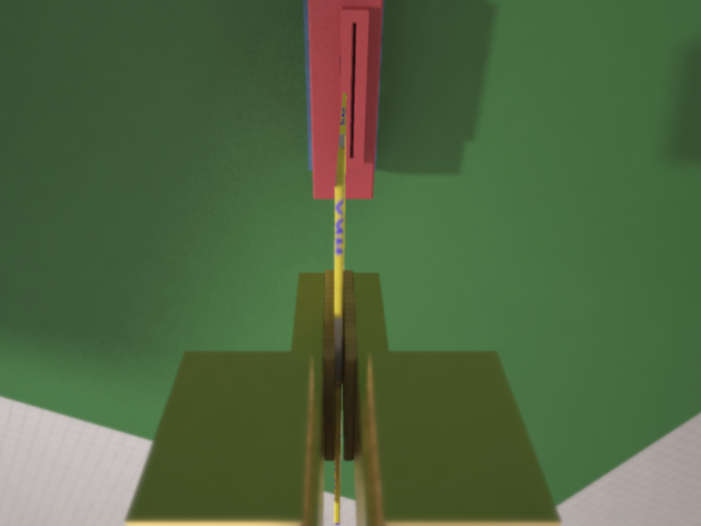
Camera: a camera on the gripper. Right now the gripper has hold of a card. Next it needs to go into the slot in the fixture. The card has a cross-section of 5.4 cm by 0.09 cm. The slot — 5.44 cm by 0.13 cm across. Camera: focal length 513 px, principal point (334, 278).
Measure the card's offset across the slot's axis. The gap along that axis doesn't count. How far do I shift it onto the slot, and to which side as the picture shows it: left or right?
5.1 mm to the right
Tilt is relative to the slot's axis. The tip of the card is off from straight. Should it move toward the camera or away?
toward
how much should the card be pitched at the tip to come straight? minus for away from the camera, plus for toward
+11°
